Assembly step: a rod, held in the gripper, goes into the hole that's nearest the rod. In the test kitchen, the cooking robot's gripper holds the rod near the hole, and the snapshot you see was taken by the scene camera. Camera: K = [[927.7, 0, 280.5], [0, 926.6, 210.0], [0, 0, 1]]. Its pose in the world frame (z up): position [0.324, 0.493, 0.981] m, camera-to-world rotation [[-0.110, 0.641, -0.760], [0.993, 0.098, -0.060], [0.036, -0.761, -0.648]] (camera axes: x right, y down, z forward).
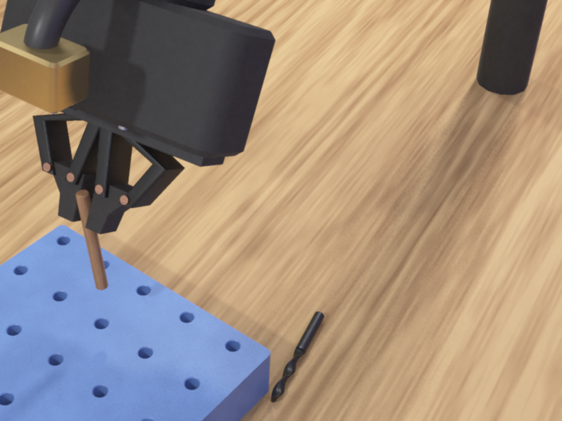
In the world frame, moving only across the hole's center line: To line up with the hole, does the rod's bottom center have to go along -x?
Yes

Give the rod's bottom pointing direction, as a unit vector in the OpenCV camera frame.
[0.04, 0.80, 0.60]

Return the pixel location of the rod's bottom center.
(102, 286)

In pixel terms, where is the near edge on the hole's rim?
(102, 328)

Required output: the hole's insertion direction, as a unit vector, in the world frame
[0.00, 0.00, -1.00]

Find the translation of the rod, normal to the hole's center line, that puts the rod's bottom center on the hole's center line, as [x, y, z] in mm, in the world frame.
[-1.9, -3.8, 0.0]

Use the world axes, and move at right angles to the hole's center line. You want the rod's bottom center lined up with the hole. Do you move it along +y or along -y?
-y

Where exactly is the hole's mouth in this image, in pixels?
(101, 323)

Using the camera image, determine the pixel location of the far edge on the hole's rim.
(100, 318)

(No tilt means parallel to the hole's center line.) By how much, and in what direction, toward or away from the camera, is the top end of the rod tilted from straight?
4° away from the camera

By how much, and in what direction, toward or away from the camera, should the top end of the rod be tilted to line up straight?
4° toward the camera

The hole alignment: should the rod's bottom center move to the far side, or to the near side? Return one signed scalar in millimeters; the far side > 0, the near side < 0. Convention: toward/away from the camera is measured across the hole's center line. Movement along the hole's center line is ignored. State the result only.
3

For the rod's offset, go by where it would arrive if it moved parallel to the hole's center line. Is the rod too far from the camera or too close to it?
Too close to the camera, by 3 mm.

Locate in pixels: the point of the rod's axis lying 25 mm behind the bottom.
(94, 250)

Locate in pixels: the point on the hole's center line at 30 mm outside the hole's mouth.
(96, 284)

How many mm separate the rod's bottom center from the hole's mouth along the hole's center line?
31 mm

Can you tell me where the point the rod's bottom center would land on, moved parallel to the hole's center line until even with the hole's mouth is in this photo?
(107, 326)

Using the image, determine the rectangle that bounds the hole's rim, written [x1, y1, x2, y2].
[94, 318, 108, 328]

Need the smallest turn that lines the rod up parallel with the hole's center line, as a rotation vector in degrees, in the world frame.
[-5, 3, 0]

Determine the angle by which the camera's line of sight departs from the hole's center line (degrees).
43°

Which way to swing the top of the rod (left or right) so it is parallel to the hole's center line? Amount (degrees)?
Right, 4°
